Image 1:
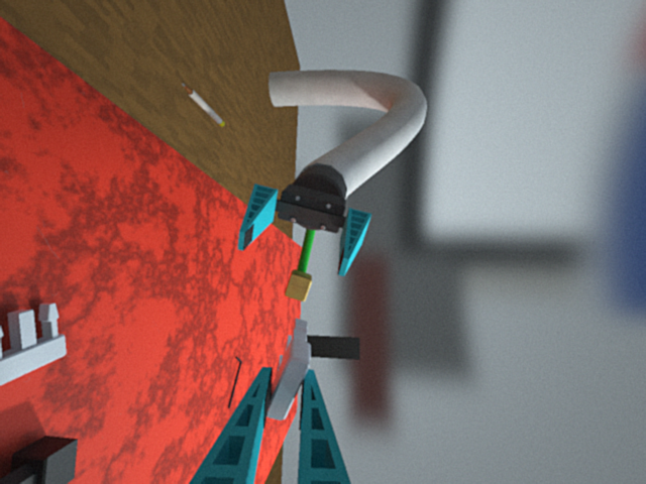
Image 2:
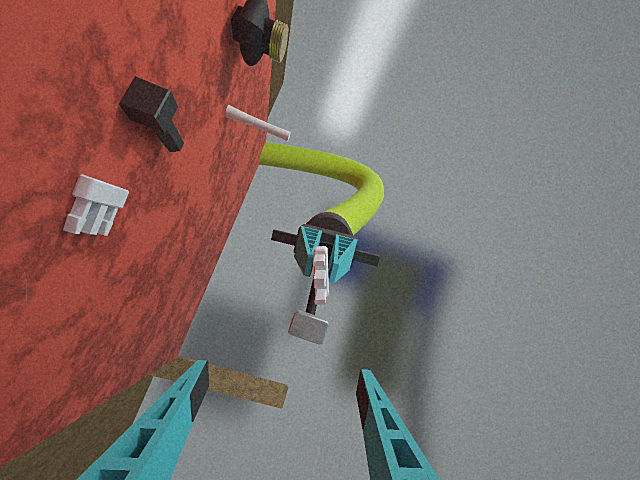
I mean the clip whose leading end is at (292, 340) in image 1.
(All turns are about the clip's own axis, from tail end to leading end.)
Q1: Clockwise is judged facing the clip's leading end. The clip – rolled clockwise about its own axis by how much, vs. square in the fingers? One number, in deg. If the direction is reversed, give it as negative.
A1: -16
